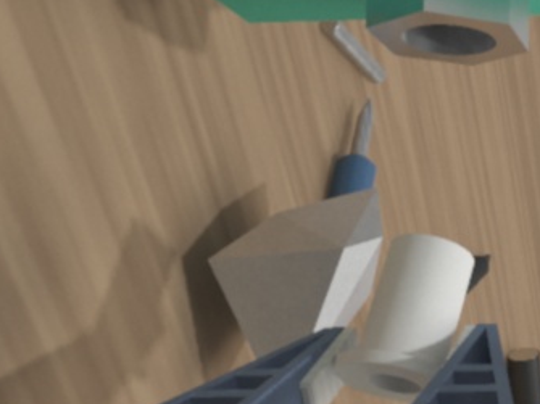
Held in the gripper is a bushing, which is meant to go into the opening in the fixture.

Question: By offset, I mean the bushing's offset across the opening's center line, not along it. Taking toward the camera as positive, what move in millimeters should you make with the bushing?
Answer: 4.3 mm
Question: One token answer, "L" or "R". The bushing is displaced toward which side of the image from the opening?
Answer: L
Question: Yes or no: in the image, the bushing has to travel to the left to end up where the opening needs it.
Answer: No
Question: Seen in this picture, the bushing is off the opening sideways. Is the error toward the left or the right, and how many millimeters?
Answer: Toward the left, 1.6 mm
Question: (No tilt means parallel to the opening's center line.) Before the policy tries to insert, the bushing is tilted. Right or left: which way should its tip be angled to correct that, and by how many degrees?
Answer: Left, 13 degrees
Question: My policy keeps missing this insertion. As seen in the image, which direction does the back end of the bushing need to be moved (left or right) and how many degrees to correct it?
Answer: Right, 13 degrees
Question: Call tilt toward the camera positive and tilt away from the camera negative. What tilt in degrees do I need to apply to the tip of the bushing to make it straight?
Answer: +16°
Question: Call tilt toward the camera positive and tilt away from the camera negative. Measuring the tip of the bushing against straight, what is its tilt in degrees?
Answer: -16°
